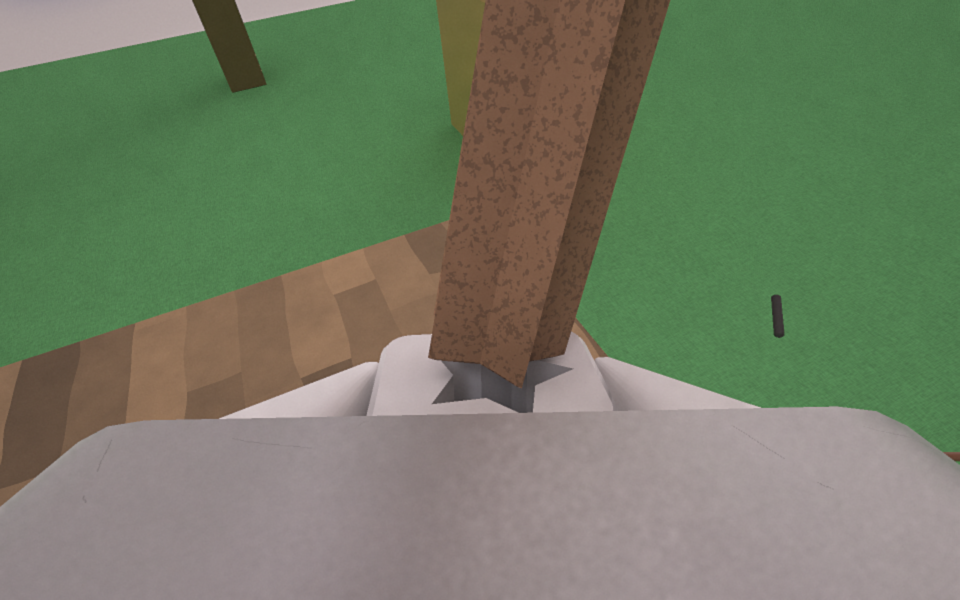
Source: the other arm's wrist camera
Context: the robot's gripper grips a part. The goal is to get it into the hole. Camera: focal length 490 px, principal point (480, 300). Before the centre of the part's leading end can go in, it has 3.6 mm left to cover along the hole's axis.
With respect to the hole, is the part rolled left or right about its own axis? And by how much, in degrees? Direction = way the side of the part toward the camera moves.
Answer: 2 degrees left
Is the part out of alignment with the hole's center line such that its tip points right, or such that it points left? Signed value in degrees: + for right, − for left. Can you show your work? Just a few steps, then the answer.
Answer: Tip at (490, 347)
50 mm back along its center line: (540, 126)
If it were straight, that would be at (487, 122)
The difference has a component of 53.2 px right
At about 5.16 px/mm, that's 53.2 / 5.16 = 10.3 mm
Its tail end leans asin(10.3 / 50) = 12° that way, so its tip points left
Answer: -12
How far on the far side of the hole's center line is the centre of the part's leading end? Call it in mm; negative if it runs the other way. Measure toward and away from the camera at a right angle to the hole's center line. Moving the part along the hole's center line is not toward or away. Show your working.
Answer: Tip at (490, 347), hole at (496, 372)
Gap along the axis ≈ 3.6 mm
Pushed straight in, it lands at (490, 360)
Its miss has a component of 12.5 px to the far side
Scale that way ≈ 2.3 px/mm
Offset = 12.5 / 2.3 = 5.4 mm
Answer: 5.4
